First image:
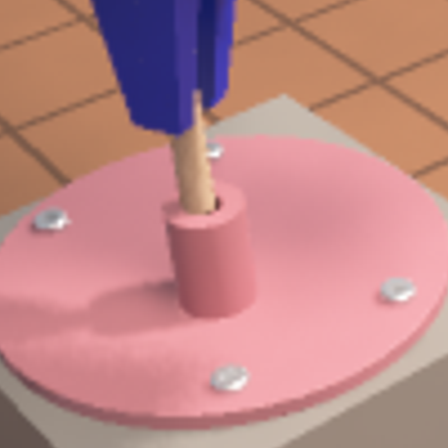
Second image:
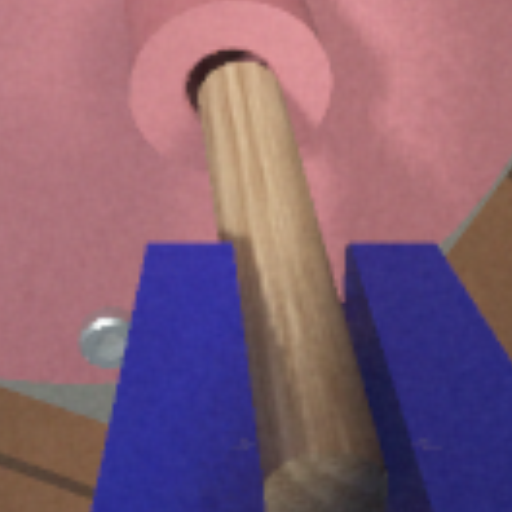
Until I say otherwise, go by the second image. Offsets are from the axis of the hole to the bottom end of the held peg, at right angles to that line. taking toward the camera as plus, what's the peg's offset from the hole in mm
-1 mm
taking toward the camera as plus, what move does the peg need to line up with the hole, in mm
+1 mm
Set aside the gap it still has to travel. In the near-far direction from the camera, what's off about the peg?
It's too far from the camera.
